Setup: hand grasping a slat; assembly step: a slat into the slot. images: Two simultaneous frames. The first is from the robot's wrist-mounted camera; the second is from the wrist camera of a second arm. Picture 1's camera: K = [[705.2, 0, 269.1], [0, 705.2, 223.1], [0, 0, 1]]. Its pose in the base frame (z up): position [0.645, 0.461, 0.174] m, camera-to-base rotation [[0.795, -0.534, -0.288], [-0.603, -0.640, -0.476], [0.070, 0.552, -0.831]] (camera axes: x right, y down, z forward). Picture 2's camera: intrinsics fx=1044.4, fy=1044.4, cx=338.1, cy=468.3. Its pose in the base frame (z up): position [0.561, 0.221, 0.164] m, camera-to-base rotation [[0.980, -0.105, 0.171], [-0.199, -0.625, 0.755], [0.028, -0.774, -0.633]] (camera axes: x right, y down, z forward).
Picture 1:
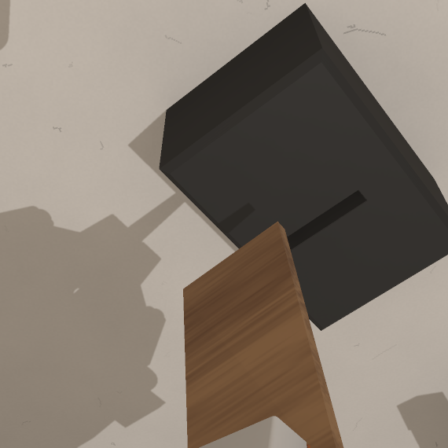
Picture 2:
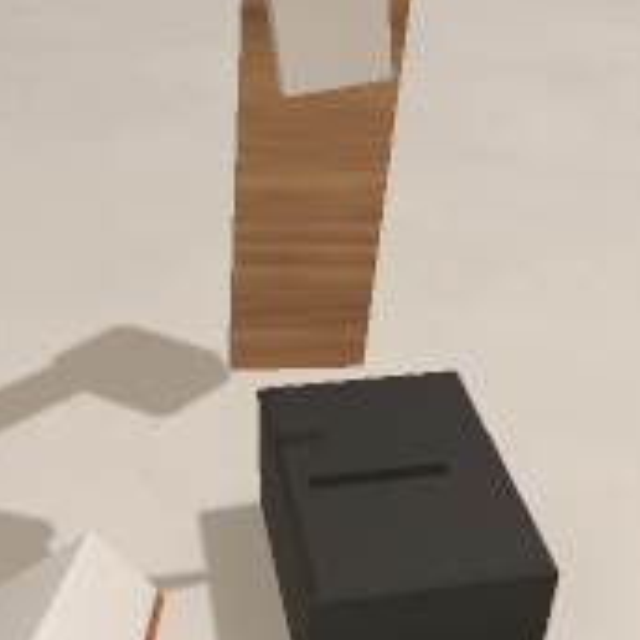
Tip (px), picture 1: [233, 258]
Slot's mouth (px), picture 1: [315, 226]
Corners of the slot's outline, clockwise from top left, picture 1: [265, 251], [358, 190], [366, 200], [275, 260]
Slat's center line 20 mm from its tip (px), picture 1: [241, 316]
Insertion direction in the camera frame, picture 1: [-0.07, -0.55, 0.83]
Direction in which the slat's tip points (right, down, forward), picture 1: [-0.12, -0.51, 0.85]
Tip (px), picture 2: [296, 365]
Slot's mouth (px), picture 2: [378, 475]
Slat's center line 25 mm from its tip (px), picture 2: [305, 248]
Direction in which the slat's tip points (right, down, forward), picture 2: [-0.09, 0.78, 0.62]
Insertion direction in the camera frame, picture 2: [-0.03, 0.77, 0.63]
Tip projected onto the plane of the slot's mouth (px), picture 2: [296, 435]
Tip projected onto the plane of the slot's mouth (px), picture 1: [231, 216]
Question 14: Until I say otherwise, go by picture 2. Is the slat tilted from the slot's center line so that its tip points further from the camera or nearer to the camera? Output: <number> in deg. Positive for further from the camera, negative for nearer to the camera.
-1
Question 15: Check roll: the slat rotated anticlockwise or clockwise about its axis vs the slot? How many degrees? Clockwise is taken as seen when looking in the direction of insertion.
0 deg
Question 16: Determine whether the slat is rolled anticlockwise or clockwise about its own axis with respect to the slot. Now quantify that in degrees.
0 deg
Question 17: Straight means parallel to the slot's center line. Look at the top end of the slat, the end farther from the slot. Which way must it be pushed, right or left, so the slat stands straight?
Left
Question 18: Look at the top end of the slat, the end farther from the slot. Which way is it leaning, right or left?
Right
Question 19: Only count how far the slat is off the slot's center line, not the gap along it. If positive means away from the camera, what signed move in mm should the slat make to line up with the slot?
-11.9 mm
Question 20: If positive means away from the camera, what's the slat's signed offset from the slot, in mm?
+11.9 mm
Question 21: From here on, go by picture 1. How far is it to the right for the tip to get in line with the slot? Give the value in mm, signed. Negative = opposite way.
19.6
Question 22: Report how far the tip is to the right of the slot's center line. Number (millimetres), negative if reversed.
-19.6
